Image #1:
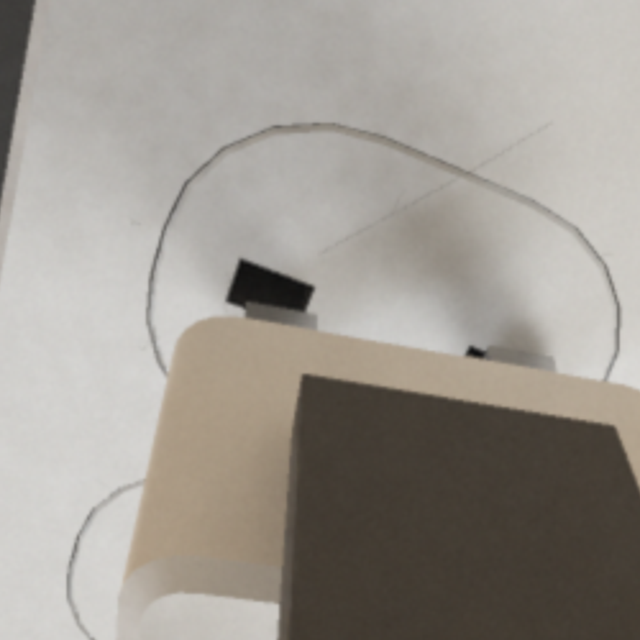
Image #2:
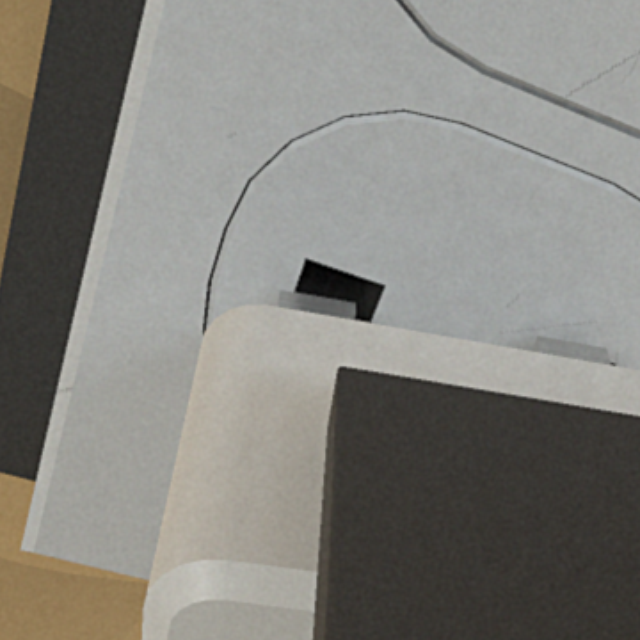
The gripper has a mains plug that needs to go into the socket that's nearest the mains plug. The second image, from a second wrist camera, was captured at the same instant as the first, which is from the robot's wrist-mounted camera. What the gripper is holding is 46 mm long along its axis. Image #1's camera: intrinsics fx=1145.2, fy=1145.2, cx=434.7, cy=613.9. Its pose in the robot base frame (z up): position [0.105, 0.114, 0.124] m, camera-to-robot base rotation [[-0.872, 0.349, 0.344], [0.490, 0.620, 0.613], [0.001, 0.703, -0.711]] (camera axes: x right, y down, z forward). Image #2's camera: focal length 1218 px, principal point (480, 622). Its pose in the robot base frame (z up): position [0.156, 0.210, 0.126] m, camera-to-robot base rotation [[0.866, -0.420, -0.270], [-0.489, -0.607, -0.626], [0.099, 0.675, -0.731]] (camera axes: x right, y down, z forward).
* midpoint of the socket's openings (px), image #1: (384, 337)
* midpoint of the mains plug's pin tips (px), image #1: (399, 346)
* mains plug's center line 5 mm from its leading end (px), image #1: (401, 375)
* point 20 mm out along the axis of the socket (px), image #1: (377, 470)
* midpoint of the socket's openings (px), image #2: (457, 336)
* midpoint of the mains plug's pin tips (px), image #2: (442, 337)
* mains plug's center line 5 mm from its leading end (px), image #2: (444, 368)
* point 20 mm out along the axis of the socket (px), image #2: (480, 470)
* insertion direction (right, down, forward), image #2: [-0.10, -0.67, 0.73]
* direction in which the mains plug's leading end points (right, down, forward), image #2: [-0.05, -0.69, 0.72]
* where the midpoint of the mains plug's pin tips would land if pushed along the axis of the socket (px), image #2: (441, 332)
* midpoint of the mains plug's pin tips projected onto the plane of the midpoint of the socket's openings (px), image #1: (399, 341)
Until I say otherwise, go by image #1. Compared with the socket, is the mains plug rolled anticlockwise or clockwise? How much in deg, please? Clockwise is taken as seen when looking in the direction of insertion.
anticlockwise, 10.5°
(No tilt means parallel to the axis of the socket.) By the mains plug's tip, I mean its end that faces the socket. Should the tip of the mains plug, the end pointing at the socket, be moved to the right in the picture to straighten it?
Yes
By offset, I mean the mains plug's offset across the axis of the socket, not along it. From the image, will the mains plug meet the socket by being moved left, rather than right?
Yes
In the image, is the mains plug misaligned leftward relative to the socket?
No
